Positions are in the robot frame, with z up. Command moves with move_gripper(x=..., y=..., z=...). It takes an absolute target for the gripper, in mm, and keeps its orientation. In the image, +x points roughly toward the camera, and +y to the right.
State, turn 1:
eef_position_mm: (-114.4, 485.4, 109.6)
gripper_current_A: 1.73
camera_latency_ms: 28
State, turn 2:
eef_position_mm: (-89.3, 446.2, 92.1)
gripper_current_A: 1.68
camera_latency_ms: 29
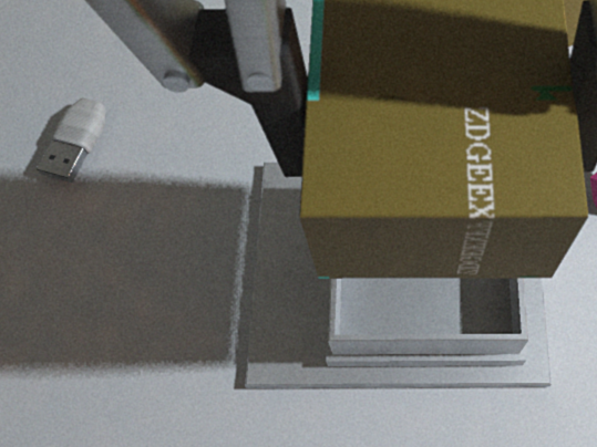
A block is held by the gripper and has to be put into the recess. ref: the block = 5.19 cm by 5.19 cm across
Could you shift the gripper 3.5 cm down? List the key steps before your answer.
Now at (-89.3, 446.2, 92.1)
Move by (0.0, 0.0, -35.0)
x: -89.3 + 0.0 = -89.3
y: 446.2 + 0.0 = 446.2
z: 92.1 - 35.0 = 57.1
Answer: move_gripper(x=-89.3, y=446.2, z=57.1)

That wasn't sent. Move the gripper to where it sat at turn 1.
move_gripper(x=-114.4, y=485.4, z=109.6)
